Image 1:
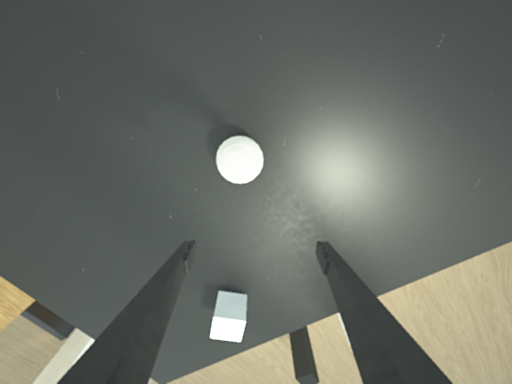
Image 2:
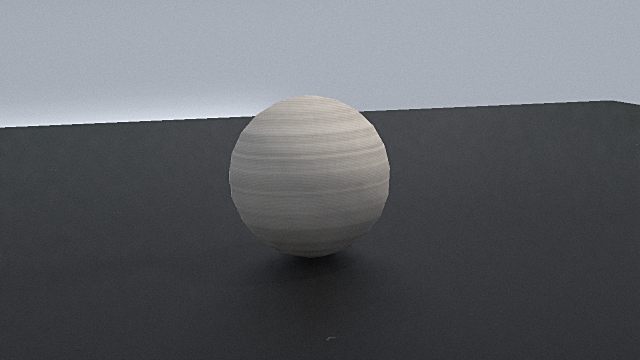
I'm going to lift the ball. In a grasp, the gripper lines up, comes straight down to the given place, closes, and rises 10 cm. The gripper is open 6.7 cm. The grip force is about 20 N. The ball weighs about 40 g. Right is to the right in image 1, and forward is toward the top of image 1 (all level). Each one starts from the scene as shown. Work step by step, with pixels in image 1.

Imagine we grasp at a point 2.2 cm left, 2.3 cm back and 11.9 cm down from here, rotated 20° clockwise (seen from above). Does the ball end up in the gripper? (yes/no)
Open fingertips: [208, 187] and [264, 205]
Their height above the table: 3.3 cm
Way in: clear.
Between the pads: nothing. They close 1.1 cm to the side of it.
Answer: no

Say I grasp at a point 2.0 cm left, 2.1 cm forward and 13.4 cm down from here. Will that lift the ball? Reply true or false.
Open fingertips: [208, 155] and [268, 155]
Their height above the table: 1.7 cm
Way in: clear.
The fingers overlap it by 3.3 cm from their tips.
Width at the pads: 5.0 cm
Once gripped, the pads press on it head-on.
Weight: about 40 g
Center of mass: [239, 159], 0.3 cm horizontally from the middle of where it's gripped
The pads can hold that.
Answer: true

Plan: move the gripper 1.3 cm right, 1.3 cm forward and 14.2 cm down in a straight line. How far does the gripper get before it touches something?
Path of the gripper's tip: [256, 246] to [267, 161]
Height above the table: 15.2 cm to 1.0 cm
After 10.4 cm, a finger hits the ball at [231, 170].
Answer: About 10.4 cm
